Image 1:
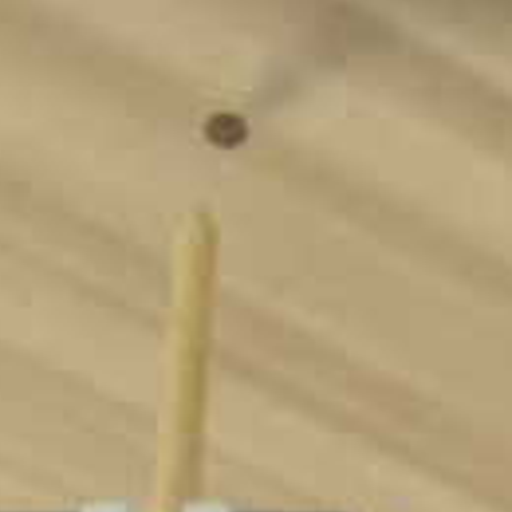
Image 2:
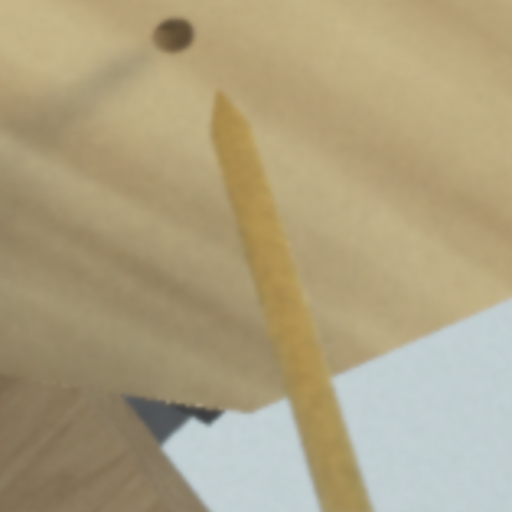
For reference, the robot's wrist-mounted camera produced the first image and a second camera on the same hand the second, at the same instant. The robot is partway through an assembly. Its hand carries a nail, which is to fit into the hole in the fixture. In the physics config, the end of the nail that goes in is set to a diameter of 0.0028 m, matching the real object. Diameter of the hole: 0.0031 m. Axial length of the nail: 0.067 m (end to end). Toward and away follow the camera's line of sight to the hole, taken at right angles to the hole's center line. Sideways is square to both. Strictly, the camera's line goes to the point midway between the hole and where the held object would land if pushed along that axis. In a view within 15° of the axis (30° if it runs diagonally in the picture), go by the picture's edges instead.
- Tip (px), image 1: (200, 204)
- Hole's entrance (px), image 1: (226, 130)
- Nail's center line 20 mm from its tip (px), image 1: (186, 375)
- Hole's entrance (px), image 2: (173, 35)
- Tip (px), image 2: (218, 91)
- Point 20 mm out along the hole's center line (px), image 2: (231, 209)
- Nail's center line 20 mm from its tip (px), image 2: (282, 299)
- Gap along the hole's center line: 7.9 mm
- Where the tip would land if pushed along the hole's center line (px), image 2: (196, 27)
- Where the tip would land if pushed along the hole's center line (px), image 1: (204, 139)

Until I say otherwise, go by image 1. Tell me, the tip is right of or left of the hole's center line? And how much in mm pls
1.5 mm left

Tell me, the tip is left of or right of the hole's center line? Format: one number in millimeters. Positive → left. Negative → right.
1.5

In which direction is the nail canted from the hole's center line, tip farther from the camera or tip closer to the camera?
Farther

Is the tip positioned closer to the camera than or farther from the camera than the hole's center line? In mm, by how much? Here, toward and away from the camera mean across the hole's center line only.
0.8 mm farther

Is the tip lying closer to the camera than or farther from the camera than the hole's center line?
Farther

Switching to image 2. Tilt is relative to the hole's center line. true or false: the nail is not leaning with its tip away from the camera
true

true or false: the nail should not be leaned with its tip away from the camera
false
